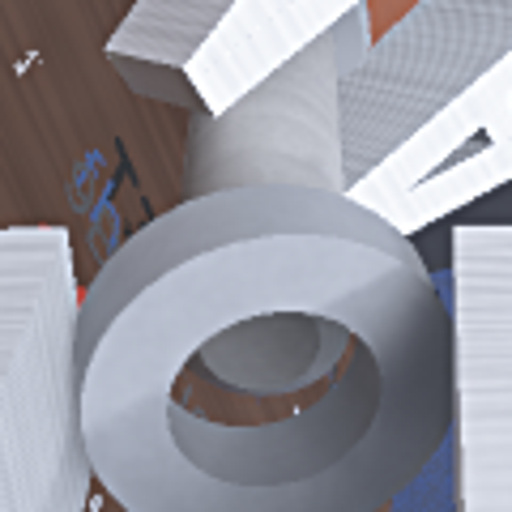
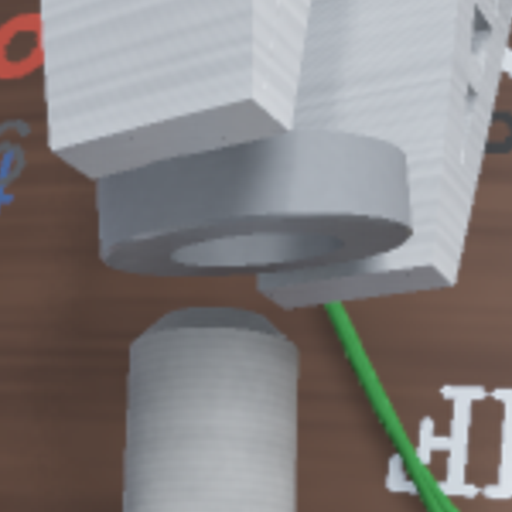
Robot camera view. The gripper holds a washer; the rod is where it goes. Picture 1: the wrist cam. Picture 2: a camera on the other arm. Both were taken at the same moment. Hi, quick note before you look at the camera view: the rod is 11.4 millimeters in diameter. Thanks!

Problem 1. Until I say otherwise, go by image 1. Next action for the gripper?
Tilt the washer's rear end 12° to the left, pivoting on its leading end. Move the washer 3 mm away from the viewer. Then guide it straight on.
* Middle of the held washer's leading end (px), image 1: [256, 344]
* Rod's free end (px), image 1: [258, 342]
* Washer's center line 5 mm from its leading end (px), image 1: [273, 396]
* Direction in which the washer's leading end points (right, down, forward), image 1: [-0.30, -0.45, 0.84]
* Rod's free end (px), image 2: [215, 322]
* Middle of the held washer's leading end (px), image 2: [257, 250]
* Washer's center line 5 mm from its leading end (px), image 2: [252, 179]
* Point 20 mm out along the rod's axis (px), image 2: [228, 62]
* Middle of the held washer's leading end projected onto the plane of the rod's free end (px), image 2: [255, 315]
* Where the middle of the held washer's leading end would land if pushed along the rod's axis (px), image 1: [257, 297]
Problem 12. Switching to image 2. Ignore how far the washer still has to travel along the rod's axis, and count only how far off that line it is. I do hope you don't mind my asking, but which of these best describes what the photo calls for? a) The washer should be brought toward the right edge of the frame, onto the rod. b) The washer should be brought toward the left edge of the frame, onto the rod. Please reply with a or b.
b
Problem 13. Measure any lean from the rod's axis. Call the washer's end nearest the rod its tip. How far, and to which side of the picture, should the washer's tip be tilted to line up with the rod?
6° to the left
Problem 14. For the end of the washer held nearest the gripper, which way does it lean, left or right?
left
